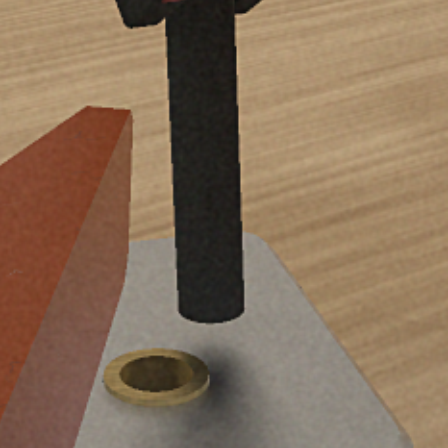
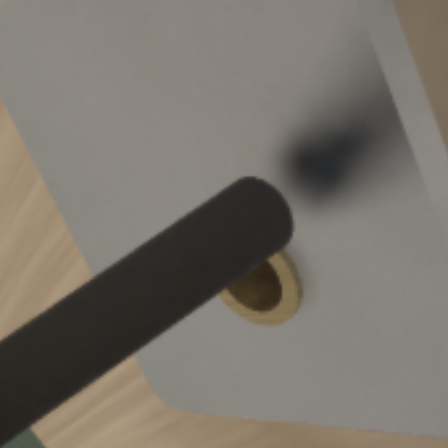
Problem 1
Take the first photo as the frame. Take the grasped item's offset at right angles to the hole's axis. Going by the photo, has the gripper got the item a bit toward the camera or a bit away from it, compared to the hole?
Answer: A bit away from the camera, 13 mm.
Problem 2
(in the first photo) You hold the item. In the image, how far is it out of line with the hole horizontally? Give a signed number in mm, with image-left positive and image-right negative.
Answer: -8 mm
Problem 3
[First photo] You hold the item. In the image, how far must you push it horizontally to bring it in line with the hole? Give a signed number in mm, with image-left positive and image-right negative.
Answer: +8 mm
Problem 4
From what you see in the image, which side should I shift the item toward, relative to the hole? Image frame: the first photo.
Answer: The left
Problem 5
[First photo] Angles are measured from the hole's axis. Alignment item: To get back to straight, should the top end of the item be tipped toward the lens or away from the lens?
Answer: The top end should be tipped 2° toward the lens.
